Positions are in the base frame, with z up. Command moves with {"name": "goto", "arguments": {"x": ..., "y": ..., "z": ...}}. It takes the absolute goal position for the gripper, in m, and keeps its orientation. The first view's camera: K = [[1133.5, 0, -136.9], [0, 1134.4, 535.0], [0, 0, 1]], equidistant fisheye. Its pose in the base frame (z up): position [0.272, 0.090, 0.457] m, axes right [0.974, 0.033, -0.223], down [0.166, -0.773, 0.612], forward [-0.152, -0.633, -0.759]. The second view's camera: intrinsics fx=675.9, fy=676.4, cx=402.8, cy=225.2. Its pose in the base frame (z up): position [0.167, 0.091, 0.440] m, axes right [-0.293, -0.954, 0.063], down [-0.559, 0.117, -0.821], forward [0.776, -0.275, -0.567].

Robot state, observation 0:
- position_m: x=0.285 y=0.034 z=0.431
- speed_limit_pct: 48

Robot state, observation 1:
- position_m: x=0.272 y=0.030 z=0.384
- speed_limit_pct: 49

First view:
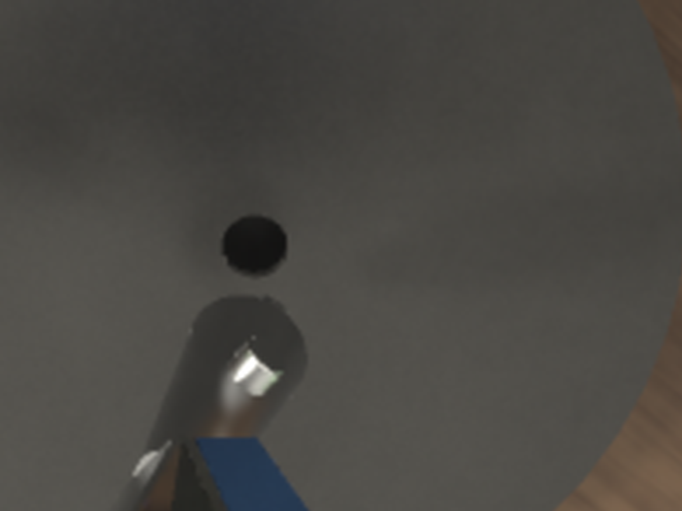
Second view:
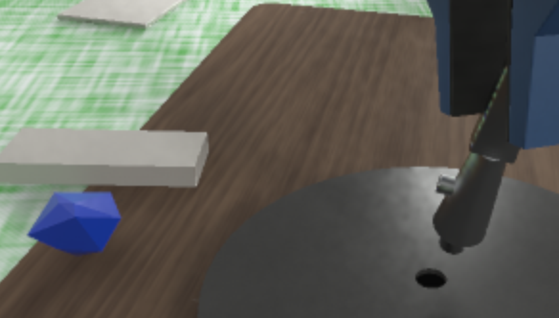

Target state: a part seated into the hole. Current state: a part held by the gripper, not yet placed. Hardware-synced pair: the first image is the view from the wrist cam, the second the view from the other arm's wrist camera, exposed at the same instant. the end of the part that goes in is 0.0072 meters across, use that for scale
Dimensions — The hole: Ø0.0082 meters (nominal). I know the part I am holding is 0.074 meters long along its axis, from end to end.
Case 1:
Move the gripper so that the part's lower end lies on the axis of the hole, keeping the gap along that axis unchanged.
{"name": "goto", "arguments": {"x": 0.271, "y": 0.035, "z": 0.384}}

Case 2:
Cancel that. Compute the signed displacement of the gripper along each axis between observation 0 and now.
x=-0.013 y=-0.004 z=-0.047
